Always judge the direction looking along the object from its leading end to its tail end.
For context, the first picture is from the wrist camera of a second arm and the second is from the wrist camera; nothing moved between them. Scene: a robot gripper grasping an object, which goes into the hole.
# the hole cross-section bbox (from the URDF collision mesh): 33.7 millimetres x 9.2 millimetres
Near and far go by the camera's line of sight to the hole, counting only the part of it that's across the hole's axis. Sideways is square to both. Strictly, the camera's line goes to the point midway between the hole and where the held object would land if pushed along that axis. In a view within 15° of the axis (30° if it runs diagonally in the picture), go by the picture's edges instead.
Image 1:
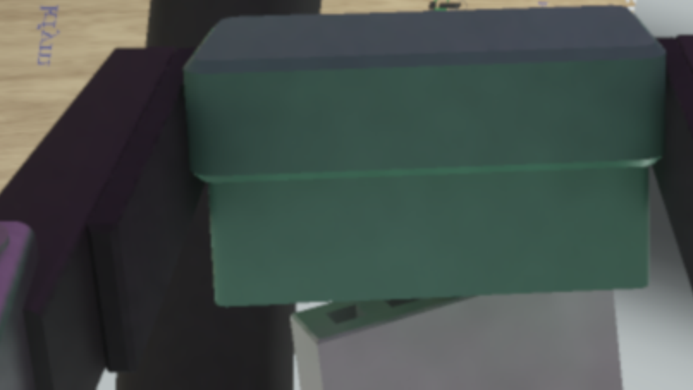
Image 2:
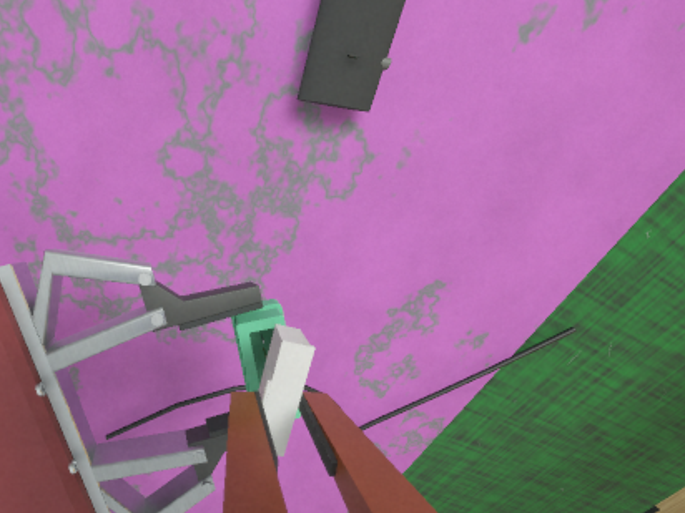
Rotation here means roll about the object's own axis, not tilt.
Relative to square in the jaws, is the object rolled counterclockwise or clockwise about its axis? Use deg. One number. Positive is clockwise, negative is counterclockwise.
-11

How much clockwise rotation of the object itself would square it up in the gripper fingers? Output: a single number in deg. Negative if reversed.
11
